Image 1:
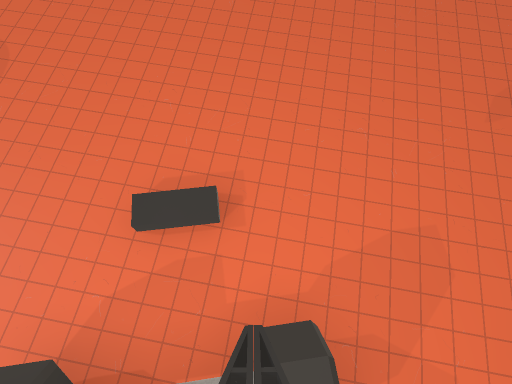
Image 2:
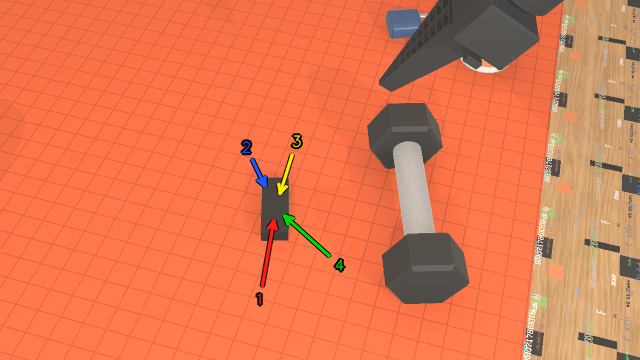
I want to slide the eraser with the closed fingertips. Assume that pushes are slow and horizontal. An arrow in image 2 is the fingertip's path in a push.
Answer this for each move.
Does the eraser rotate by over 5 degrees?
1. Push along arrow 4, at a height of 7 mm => Yes.
